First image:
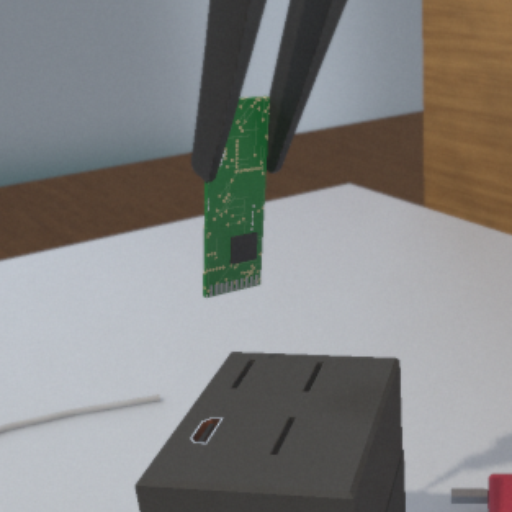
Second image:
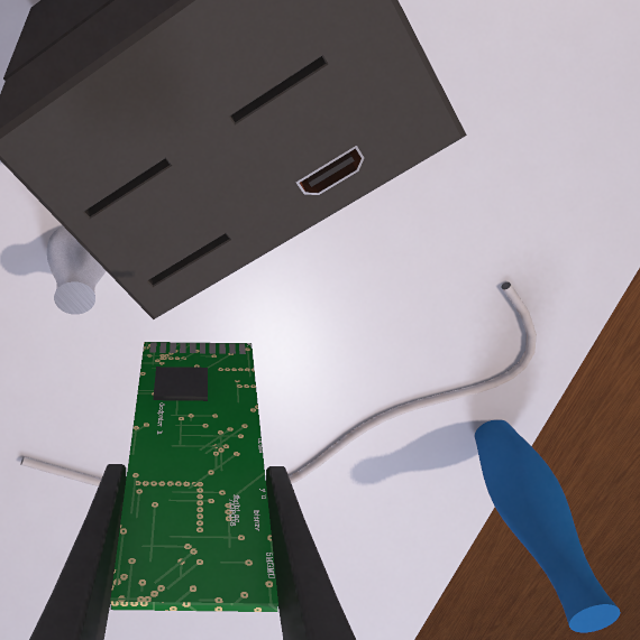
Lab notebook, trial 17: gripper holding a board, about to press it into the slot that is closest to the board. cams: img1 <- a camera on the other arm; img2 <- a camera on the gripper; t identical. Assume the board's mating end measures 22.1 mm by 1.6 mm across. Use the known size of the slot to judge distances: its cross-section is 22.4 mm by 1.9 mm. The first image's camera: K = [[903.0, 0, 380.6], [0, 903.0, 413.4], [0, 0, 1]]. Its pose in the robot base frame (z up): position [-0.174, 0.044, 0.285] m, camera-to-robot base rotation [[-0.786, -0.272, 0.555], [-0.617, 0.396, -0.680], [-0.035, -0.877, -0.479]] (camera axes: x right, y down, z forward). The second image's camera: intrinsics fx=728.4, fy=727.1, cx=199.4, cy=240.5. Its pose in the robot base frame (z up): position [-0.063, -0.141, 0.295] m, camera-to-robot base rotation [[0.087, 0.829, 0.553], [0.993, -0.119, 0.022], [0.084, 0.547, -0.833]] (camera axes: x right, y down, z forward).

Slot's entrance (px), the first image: [243, 373]
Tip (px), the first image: [232, 290]
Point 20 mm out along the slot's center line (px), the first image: [236, 318]
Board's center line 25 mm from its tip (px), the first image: [234, 215]
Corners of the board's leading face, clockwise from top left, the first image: [202, 296], [257, 283], [260, 285], [205, 298]
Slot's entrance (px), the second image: [188, 260]
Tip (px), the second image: [197, 345]
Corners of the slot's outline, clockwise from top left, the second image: [148, 281], [225, 234], [229, 239], [152, 286]
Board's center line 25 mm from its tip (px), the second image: [196, 427]
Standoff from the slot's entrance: 29 mm
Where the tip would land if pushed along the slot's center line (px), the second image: [187, 263]
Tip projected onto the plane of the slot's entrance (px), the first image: [242, 372]
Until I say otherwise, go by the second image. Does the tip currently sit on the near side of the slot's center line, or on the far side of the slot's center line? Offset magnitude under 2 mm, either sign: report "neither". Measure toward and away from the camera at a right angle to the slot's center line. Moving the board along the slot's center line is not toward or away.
neither
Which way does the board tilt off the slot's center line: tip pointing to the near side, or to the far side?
Far side
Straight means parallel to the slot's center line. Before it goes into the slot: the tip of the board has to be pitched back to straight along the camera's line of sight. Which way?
Toward the lens
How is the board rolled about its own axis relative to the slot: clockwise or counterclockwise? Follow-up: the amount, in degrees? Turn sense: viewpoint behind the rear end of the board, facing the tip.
Clockwise, 35°
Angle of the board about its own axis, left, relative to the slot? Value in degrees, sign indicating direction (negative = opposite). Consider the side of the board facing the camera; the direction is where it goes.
-35
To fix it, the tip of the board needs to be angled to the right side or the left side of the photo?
It needs to be angled to the left side.
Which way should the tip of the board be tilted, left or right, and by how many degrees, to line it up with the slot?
Left, 4 degrees
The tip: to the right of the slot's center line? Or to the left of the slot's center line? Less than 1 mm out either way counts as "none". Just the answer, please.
none
